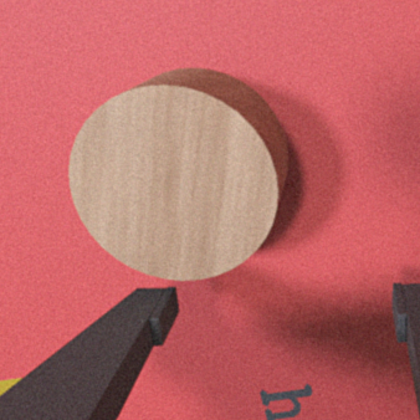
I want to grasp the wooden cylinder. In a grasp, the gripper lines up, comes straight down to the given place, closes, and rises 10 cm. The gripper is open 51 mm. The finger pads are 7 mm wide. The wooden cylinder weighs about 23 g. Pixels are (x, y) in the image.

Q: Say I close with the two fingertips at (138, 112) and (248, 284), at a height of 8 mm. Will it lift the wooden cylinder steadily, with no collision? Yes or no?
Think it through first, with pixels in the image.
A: Way in: a finger hits the wooden cylinder at (120, 115).
Answer: No
